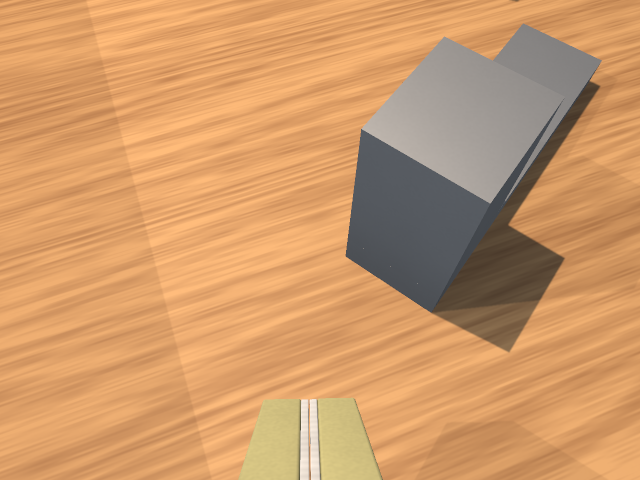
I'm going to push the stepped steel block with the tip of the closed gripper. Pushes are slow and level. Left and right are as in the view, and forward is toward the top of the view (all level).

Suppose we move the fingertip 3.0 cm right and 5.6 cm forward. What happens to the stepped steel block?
It slides along with almost no turn.

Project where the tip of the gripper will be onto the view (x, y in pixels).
(435, 206)

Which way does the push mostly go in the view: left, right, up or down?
up

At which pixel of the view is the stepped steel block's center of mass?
(461, 164)

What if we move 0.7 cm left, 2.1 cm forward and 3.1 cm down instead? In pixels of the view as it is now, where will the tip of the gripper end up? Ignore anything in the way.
(284, 384)

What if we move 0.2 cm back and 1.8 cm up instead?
(309, 448)

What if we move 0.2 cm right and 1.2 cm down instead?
(319, 460)

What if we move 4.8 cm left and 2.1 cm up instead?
(11, 435)
